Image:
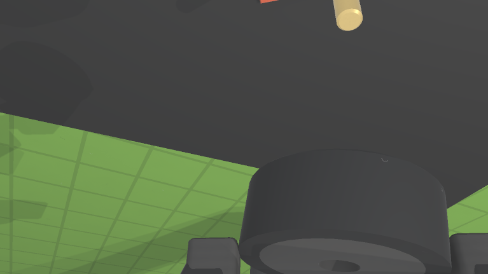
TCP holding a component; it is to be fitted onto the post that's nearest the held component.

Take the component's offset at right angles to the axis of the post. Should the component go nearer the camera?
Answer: No
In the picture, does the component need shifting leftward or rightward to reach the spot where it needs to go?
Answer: It needs shifting rightward.
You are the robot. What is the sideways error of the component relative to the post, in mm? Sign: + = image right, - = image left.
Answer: -9.3 mm
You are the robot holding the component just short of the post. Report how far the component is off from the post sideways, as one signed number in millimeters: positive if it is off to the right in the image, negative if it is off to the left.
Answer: -9.3 mm
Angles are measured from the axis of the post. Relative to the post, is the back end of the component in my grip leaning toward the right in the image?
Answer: No
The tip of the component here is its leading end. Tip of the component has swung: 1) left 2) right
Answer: 2
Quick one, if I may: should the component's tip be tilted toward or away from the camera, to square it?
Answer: Away
